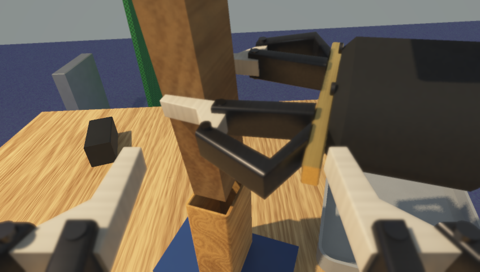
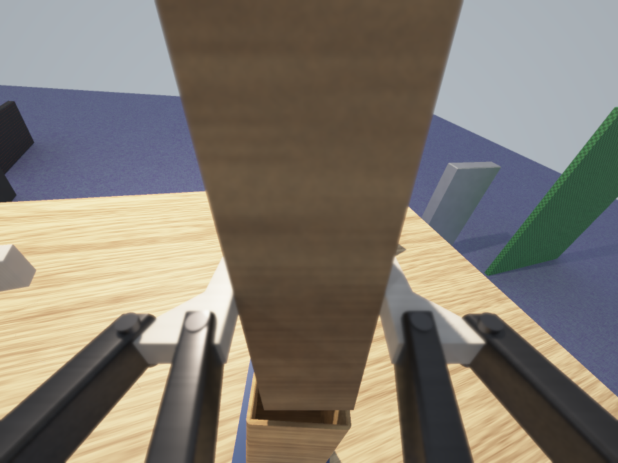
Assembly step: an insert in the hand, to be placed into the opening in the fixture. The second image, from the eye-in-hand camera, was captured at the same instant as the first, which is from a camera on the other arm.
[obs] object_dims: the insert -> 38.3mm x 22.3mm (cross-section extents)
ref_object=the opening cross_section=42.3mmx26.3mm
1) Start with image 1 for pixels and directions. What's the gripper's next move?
Tilt the insert's top 4° right and 7° away from the camera, pivoting on its tip. Move the insert 3 mm towards the camera. Then push it straight in.
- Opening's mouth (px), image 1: (220, 186)
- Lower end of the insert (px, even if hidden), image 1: (220, 176)
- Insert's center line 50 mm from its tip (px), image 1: (209, 119)
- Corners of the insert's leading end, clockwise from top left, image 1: (217, 155), (243, 160), (224, 201), (196, 194)
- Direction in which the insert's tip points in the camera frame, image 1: [0.10, 0.74, 0.66]
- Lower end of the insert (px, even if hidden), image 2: (309, 383)
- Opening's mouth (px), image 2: (300, 389)
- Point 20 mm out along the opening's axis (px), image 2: (306, 369)
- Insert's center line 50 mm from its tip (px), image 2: (309, 320)
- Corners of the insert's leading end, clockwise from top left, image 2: (272, 362), (345, 362), (350, 408), (267, 408)
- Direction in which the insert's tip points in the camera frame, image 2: [0.00, 0.79, 0.62]
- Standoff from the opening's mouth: 7 mm
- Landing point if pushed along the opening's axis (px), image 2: (306, 389)
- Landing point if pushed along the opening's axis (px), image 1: (221, 183)
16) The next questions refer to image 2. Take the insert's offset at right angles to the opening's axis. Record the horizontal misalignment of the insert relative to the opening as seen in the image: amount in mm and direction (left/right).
3 mm right
